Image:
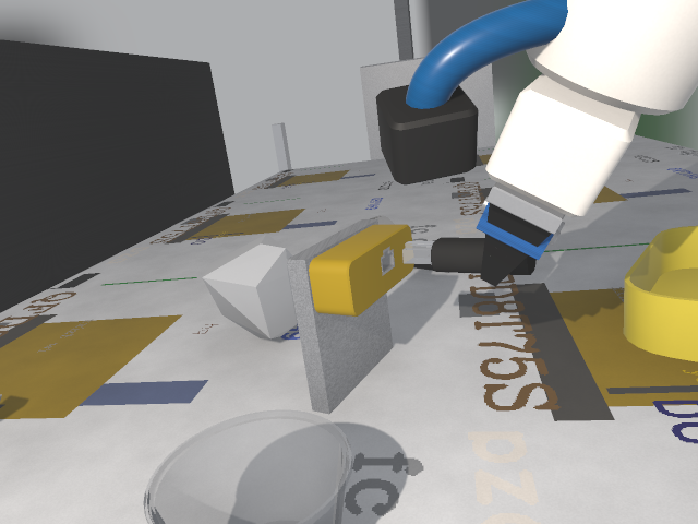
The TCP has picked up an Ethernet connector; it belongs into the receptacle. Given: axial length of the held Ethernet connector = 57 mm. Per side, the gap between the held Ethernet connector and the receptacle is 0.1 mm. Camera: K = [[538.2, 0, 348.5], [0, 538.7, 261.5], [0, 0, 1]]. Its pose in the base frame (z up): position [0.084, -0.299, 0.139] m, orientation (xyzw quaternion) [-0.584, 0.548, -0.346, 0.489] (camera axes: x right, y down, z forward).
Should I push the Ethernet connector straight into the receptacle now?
No. Roll the Ethernet connector 4° counterclockwise, as seen from its rear end. Move the Ethernet connector 4.3 mm down in the image and 1.2 mm closer to the camera. Then push it straight in.

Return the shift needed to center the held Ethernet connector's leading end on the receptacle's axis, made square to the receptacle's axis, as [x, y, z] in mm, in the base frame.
[-2.3, 0.8, -3.7]

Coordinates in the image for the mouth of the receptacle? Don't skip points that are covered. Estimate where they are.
(387, 262)

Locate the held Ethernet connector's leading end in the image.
(407, 253)

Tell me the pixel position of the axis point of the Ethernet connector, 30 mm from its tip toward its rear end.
(469, 255)

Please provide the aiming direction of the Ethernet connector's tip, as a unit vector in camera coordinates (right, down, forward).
[-0.87, -0.03, 0.50]

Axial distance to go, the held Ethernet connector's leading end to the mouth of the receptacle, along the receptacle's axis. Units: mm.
9.6 mm

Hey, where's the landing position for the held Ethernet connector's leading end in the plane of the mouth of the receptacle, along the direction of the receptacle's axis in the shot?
(389, 253)

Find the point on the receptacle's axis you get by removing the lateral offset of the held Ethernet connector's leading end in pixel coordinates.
(406, 262)

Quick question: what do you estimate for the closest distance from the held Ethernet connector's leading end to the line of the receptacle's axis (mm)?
4.4 mm
